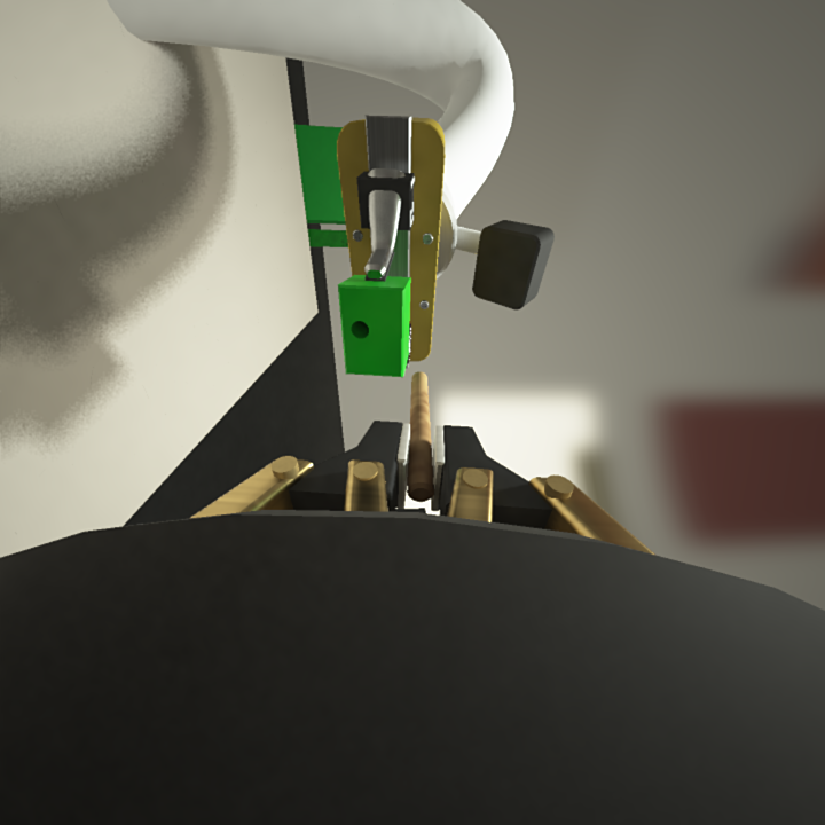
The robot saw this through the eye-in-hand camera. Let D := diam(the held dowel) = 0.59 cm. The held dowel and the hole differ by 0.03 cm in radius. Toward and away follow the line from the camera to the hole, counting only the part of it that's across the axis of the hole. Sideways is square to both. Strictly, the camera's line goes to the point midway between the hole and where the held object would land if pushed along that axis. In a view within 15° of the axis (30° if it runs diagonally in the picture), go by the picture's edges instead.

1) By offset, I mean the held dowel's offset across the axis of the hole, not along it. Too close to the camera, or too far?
Too far.
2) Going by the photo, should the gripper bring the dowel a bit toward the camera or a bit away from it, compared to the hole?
A bit toward the camera, 9.3 mm.
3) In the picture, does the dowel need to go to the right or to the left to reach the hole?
It needs to go to the left.
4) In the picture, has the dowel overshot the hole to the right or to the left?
It has overshot to the right.
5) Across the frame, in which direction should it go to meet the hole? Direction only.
left
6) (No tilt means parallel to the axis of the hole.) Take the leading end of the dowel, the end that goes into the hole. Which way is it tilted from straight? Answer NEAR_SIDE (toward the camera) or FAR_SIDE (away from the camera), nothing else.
FAR_SIDE
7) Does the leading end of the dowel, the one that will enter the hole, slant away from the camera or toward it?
away
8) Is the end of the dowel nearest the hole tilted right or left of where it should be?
left
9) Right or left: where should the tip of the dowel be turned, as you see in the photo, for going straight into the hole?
right
